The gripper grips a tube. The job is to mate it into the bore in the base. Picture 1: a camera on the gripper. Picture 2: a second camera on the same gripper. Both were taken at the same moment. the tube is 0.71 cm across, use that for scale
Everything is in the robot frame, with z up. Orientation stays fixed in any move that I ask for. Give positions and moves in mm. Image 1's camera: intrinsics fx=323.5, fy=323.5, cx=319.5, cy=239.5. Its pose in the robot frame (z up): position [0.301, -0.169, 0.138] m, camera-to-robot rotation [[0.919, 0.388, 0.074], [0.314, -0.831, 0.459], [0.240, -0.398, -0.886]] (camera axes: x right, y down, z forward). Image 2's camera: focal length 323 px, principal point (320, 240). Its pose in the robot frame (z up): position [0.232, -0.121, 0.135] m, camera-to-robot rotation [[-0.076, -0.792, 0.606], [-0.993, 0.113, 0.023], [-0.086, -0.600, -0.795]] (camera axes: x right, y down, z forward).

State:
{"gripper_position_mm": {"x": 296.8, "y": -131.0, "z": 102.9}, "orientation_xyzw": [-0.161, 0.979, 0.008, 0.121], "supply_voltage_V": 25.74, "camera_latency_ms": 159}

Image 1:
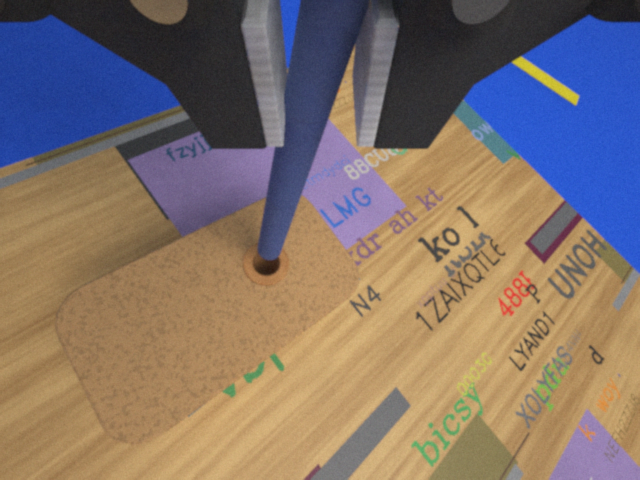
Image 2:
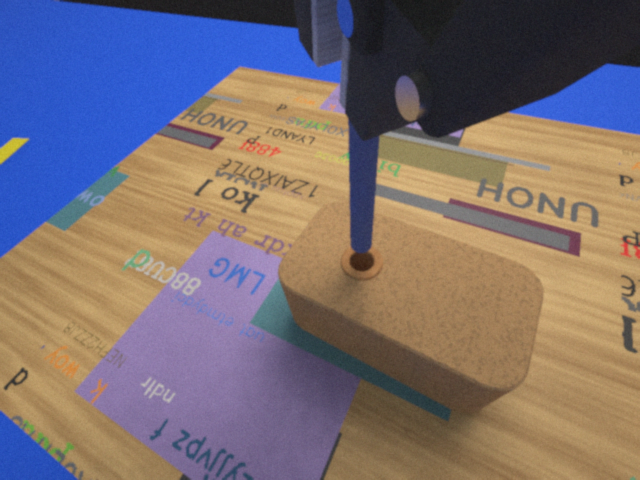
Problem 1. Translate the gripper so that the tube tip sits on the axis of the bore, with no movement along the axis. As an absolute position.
{"x": 297.1, "y": -131.4, "z": 102.9}
